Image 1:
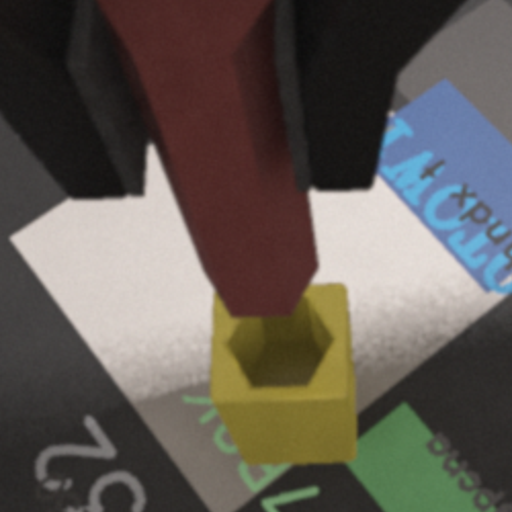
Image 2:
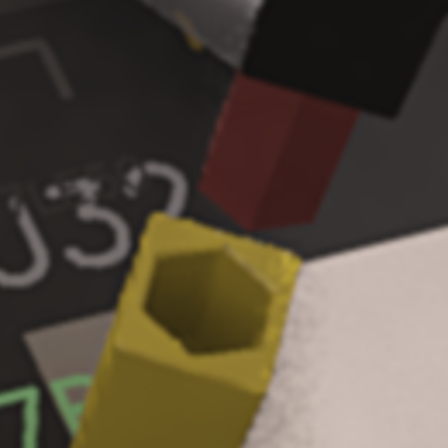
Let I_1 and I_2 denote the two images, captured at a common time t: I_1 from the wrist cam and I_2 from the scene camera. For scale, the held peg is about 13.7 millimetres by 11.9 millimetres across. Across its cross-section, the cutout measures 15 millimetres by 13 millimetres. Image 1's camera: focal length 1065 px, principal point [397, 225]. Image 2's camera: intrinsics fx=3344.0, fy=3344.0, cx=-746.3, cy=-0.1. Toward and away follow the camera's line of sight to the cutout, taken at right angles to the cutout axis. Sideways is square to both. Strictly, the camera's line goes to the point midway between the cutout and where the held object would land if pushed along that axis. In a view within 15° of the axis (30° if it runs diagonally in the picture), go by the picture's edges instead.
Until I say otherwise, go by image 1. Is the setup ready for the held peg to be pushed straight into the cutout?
Yes. It's lined up and straight, so push it straight in.
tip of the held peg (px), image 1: [261, 269]
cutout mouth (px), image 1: [280, 340]
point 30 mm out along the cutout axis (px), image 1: [256, 252]
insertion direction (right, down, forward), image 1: [-0.01, 0.43, 0.90]
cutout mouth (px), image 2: [209, 299]
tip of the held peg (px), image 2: [262, 179]
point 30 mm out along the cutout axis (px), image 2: [270, 145]
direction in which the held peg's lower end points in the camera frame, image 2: [0.02, 0.60, 0.80]
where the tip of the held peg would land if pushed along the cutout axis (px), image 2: [214, 300]
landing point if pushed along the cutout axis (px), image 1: [279, 337]
